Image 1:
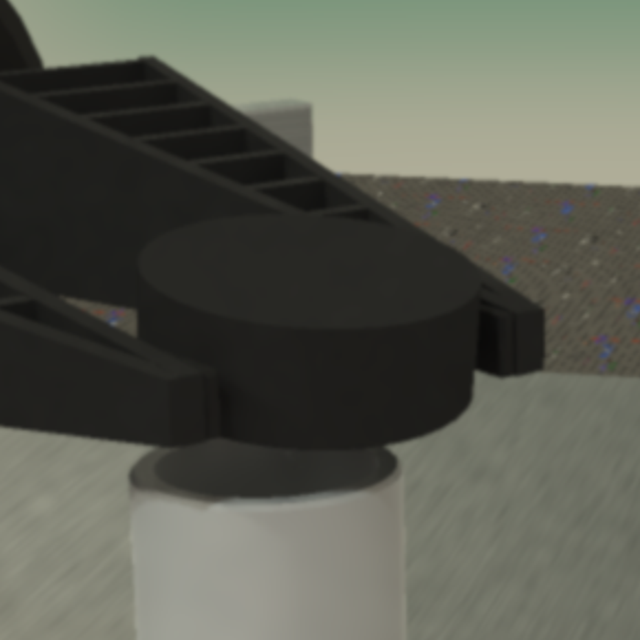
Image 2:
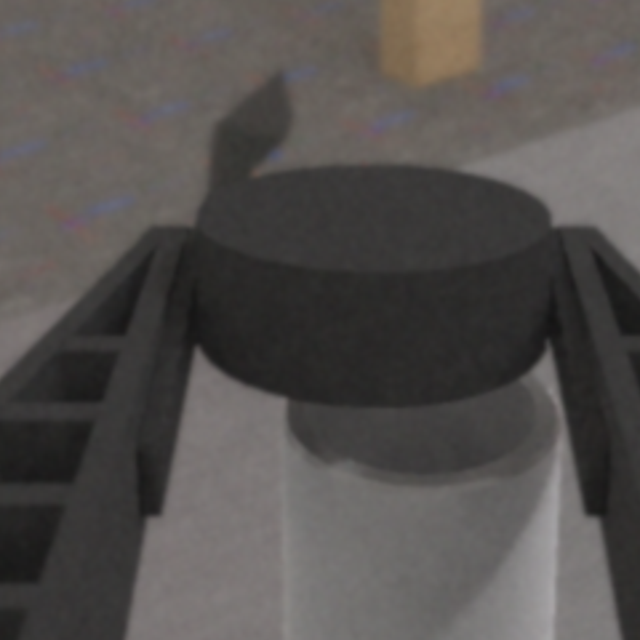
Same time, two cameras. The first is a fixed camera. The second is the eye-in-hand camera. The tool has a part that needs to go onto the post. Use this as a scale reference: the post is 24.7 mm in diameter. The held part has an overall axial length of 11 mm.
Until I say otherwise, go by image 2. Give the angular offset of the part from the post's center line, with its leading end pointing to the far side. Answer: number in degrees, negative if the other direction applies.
-8
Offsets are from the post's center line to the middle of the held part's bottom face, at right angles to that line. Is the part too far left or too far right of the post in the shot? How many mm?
Left, 4.2 mm
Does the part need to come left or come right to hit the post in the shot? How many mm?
Right, 4.2 mm
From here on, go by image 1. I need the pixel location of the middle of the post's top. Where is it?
(266, 464)
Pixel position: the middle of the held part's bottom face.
(306, 385)
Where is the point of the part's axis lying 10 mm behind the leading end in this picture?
(310, 281)
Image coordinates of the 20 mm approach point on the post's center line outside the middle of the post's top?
(259, 248)
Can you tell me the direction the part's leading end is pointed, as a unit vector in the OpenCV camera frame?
[-0.10, 0.91, 0.41]
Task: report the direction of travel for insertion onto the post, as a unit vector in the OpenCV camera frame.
[-0.01, 0.95, 0.31]
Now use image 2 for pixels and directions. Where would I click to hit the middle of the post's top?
(421, 407)
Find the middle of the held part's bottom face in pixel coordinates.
(372, 336)
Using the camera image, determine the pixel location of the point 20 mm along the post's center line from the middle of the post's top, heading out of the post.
(423, 199)
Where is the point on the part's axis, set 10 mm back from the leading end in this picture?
(373, 225)
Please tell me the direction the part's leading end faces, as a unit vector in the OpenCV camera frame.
[-0.01, 0.98, 0.19]
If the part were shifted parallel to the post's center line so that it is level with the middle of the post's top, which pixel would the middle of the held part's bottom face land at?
(372, 404)
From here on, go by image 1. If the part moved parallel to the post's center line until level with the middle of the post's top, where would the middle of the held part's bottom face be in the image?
(308, 457)
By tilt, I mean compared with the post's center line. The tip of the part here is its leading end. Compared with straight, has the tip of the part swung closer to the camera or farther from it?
farther
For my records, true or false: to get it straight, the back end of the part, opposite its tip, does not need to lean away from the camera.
False
